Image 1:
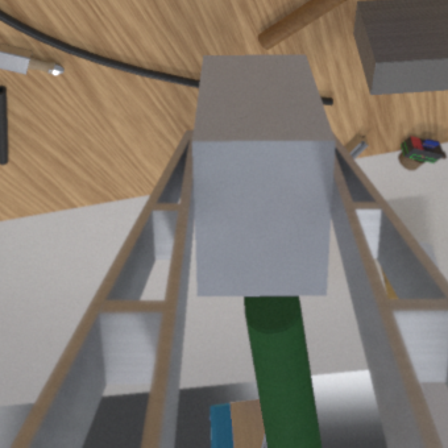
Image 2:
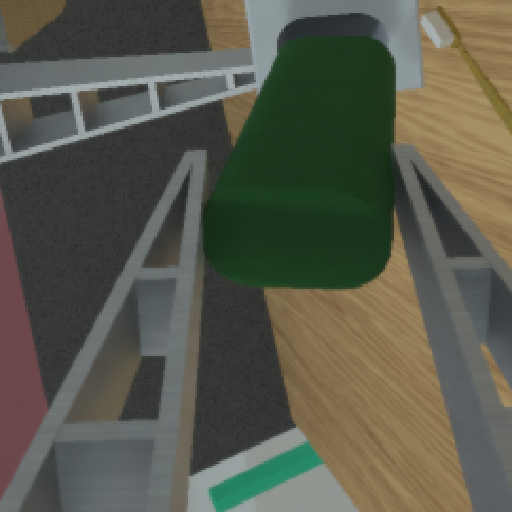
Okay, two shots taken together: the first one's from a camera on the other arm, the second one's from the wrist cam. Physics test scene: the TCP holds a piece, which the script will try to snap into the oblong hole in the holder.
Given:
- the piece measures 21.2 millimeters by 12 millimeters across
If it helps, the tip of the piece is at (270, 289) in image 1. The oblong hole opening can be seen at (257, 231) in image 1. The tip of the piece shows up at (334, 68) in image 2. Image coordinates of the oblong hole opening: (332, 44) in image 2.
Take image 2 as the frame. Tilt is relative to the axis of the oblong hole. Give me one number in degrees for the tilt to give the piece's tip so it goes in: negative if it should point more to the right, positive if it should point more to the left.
+6°
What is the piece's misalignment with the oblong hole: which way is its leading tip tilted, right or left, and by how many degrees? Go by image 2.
Right, 6 degrees
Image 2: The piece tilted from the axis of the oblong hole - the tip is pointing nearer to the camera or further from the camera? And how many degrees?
Further, 8°
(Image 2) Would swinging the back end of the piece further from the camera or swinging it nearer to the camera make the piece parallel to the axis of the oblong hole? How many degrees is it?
Further, 8°
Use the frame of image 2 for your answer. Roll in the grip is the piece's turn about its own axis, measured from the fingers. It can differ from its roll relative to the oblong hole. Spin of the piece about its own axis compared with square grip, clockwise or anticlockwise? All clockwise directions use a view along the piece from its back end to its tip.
Anticlockwise
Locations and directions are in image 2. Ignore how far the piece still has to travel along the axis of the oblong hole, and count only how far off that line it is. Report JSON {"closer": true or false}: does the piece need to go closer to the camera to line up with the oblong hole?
{"closer": false}
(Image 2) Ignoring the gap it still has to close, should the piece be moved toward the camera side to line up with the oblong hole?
No
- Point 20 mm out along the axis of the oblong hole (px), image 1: (256, 306)
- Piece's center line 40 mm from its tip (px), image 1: (294, 440)
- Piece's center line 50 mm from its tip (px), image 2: (299, 215)
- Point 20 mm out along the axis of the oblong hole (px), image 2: (336, 95)
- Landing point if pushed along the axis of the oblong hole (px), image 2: (331, 31)
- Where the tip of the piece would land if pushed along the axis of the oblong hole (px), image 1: (271, 231)
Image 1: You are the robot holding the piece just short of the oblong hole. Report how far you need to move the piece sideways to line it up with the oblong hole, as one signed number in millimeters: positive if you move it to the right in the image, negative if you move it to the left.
-3 mm
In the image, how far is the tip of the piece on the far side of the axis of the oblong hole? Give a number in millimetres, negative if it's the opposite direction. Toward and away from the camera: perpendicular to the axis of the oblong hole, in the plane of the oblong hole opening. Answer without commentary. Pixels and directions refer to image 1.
0
